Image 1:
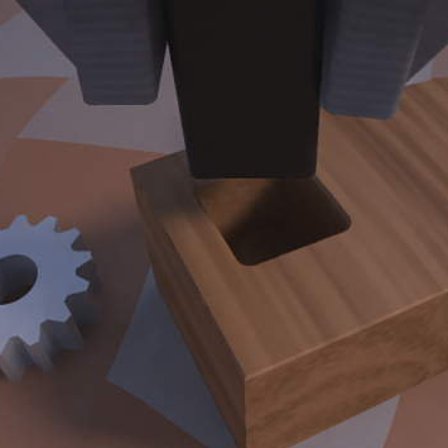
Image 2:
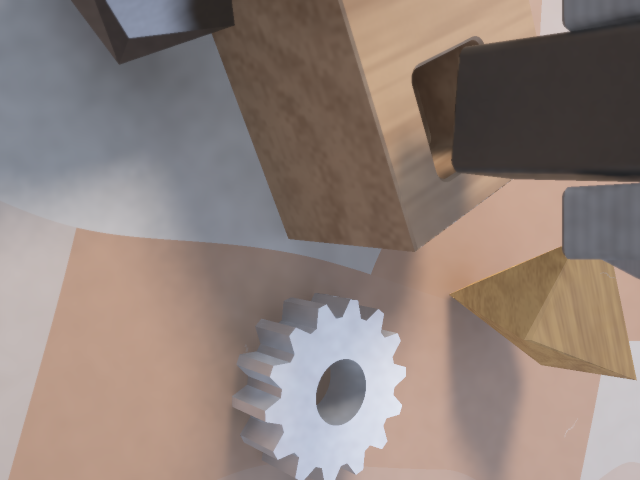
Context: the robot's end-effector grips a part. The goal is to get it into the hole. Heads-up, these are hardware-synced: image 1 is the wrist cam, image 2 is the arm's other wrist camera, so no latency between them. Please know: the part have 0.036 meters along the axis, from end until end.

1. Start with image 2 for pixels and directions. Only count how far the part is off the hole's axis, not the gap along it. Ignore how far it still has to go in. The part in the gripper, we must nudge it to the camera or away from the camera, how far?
Away from the camera, 5.0 mm.
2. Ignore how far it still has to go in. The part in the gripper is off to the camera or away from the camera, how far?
To the camera, 5.0 mm.
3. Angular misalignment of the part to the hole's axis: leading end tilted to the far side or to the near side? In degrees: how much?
near side, 2.0°
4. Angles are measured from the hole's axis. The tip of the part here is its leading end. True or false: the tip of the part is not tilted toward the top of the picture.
False
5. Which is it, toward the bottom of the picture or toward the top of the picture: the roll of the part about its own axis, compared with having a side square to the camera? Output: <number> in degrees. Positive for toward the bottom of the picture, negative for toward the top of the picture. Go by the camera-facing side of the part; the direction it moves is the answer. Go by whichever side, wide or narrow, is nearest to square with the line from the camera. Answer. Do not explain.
-8.9
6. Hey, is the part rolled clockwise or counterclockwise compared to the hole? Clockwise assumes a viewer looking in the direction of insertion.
clockwise
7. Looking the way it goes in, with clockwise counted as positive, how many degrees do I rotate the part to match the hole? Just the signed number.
-27.6
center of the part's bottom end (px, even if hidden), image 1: [253, 140]
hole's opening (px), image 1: [270, 204]
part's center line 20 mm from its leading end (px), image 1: [246, 20]
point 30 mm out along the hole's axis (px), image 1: [272, 25]
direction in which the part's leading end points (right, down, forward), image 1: [0.08, 0.45, 0.89]
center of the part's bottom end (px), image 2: [487, 116]
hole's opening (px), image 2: [461, 108]
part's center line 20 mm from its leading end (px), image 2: [625, 109]
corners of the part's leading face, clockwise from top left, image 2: [459, 51], [521, 71], [513, 174], [450, 166]
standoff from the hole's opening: 8.6 mm
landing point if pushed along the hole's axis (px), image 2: [441, 120]
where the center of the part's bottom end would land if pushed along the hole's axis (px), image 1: [254, 183]
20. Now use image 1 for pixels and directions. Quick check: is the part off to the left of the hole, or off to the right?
It's off to the left.
